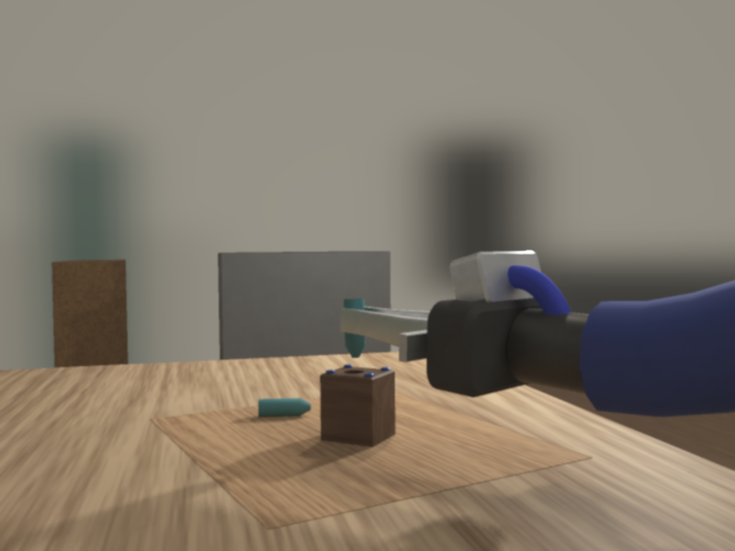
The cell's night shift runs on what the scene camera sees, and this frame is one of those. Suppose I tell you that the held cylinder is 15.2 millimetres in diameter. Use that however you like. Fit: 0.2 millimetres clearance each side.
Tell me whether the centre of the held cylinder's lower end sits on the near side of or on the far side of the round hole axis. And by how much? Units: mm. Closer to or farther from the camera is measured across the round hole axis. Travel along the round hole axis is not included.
Hard to tell from this view: somewhere between 12.0 mm to the near side and 6.0 mm to the far side. I'd look again from closer, or from another side.
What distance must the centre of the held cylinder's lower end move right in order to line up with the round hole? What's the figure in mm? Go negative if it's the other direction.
-1.5
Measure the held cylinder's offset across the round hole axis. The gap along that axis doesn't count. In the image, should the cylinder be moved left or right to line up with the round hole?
Left
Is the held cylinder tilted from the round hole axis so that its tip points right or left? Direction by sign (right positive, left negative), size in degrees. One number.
1
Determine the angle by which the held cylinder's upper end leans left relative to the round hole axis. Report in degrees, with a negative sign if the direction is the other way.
1
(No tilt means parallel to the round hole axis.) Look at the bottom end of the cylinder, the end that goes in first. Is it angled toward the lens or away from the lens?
toward
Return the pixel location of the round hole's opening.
(353, 371)
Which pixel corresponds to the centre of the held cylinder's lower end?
(355, 357)
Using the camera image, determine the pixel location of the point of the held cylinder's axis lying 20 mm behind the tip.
(354, 330)
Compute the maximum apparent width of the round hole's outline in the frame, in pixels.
21
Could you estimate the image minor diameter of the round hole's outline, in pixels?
4
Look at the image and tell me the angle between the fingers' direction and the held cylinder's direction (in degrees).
96
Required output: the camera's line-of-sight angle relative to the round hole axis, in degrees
80
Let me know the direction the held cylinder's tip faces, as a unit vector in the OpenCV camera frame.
[0.03, 1.00, -0.04]
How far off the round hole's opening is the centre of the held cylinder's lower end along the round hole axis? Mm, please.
10.8 mm
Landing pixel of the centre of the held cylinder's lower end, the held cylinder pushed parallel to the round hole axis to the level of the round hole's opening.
(355, 372)
